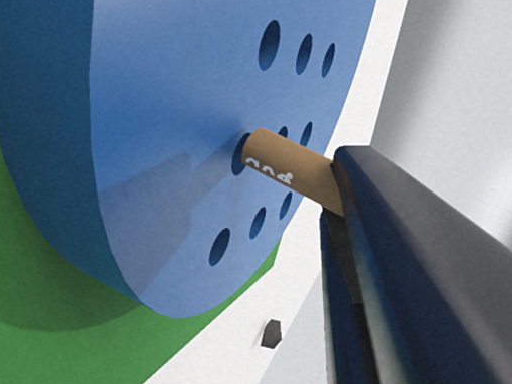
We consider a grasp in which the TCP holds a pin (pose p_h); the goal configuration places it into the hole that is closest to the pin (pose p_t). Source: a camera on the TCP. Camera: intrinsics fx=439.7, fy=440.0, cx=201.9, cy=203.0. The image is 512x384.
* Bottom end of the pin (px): x=254, y=146
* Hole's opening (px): x=242, y=154
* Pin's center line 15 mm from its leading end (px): x=307, y=173
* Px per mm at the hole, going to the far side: 1.5
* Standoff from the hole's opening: 2.8 mm
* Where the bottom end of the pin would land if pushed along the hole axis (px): x=244, y=143
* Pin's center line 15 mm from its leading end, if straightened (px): x=313, y=165
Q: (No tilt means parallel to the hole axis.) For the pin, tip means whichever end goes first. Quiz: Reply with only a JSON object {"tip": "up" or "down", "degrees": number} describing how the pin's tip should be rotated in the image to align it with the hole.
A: {"tip": "down", "degrees": 7.7}
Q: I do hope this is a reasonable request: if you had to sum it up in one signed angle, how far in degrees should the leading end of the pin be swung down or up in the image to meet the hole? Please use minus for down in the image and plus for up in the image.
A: -7.7°
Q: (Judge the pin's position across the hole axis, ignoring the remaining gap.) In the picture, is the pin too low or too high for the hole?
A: It's too high in the picture.
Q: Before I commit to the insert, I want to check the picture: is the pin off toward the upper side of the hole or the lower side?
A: It's off toward the upper side in the picture.
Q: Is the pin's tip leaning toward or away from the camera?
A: It's leaning away from the camera.
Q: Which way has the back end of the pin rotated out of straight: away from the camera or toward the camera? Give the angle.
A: Toward the camera, 5.8°
